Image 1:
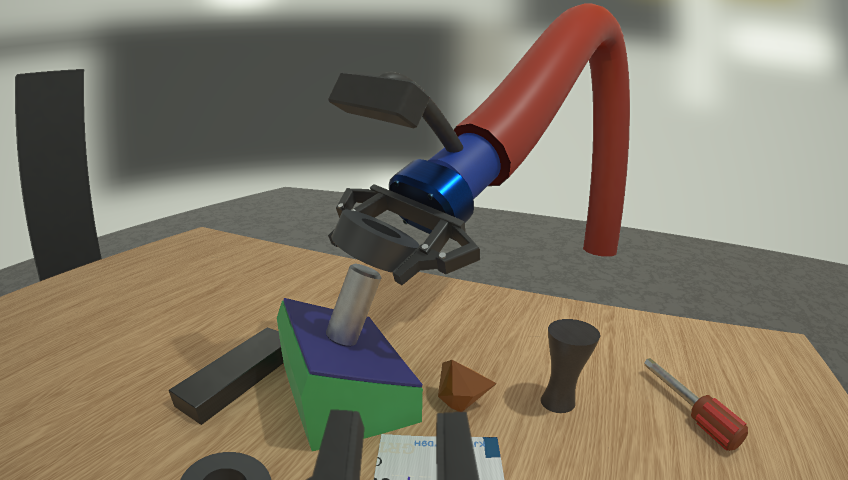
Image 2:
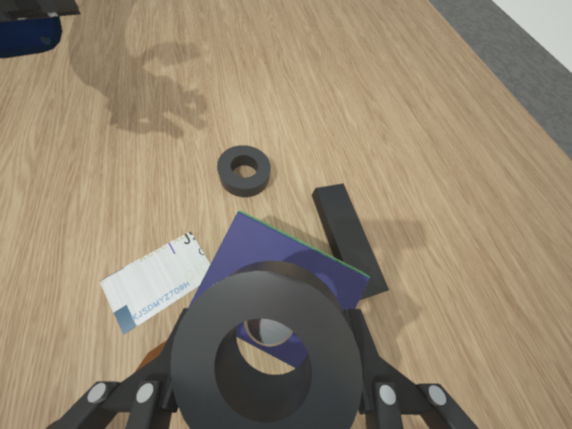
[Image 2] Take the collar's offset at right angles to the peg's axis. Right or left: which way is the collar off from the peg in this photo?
It's off to the right.
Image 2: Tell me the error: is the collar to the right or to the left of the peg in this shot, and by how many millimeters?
To the right, 2.5 millimeters
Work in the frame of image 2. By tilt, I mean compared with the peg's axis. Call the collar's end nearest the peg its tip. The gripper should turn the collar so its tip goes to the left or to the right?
So the tip goes to the left.
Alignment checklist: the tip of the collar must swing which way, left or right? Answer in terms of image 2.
left
